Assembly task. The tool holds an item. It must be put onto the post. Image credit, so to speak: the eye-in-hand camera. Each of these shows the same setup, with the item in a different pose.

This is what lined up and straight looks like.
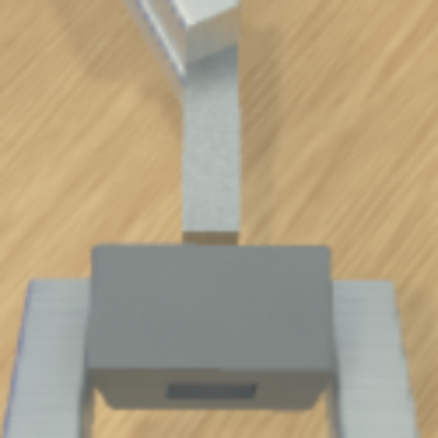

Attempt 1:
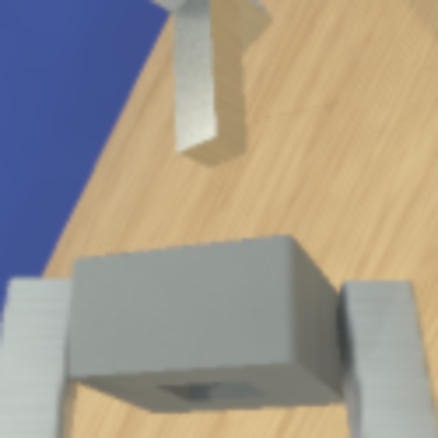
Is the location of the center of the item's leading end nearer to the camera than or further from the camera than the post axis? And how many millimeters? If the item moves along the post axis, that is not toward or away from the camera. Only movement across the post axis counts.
9.9 mm nearer
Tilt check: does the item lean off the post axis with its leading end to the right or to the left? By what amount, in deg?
3° right
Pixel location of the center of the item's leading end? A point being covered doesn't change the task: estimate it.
(215, 279)
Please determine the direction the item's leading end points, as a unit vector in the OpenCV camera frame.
[0.01, -0.95, 0.32]

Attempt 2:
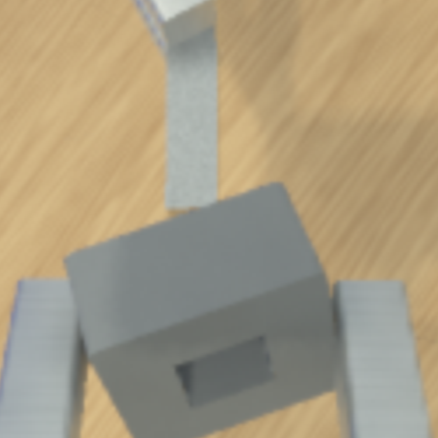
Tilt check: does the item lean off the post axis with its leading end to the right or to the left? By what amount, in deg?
16° left
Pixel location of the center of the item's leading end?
(193, 280)
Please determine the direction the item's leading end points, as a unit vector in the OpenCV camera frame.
[-0.27, -0.75, 0.60]

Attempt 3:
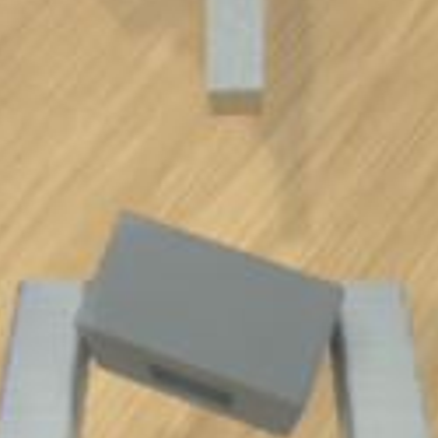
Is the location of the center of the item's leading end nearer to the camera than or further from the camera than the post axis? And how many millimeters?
4.0 mm further
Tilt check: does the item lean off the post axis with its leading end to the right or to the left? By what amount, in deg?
20° right
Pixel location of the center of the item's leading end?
(230, 280)
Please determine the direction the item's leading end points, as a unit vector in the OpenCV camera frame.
[0.36, -0.89, 0.28]

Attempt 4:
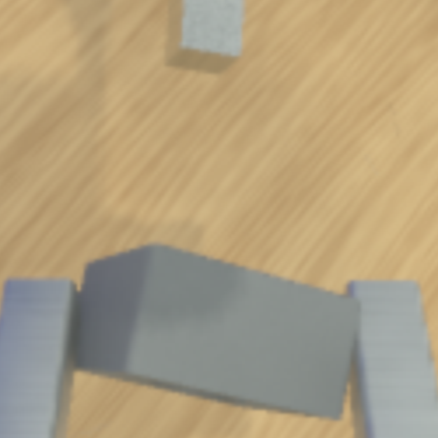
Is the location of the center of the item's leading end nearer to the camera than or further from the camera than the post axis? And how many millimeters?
12.5 mm further
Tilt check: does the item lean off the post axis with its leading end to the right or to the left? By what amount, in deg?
8° right
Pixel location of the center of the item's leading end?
(215, 280)
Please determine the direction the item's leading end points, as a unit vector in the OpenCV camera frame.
[0.20, -0.96, 0.18]

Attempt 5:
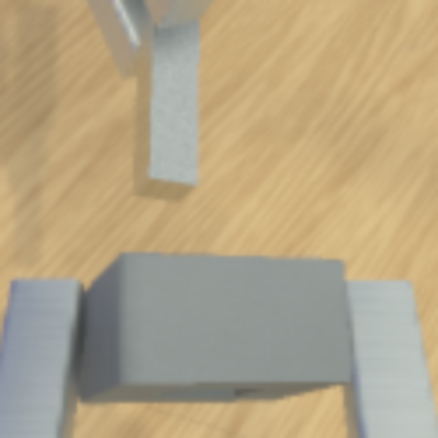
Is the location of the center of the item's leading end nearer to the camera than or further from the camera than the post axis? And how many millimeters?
13.2 mm nearer
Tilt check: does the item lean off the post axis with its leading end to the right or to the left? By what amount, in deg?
3° left
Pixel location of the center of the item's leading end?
(202, 279)
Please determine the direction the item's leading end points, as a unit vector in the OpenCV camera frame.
[-0.04, -0.97, 0.23]

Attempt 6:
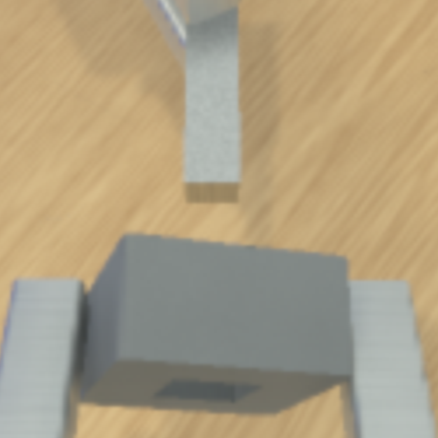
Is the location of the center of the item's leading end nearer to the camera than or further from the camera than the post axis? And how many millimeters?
3.1 mm nearer
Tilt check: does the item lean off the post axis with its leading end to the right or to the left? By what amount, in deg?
0°
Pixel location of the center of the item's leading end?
(206, 279)
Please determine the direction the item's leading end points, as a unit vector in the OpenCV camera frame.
[0.01, -0.94, 0.34]

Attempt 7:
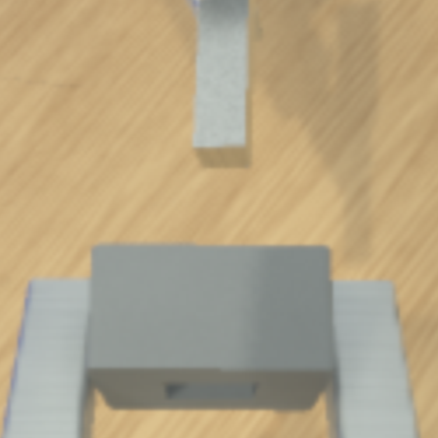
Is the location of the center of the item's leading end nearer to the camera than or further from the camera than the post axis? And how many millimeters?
9.2 mm nearer
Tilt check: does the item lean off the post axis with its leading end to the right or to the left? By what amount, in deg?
2° left
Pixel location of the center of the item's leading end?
(210, 279)
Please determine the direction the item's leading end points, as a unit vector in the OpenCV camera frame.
[0.01, -0.95, 0.32]
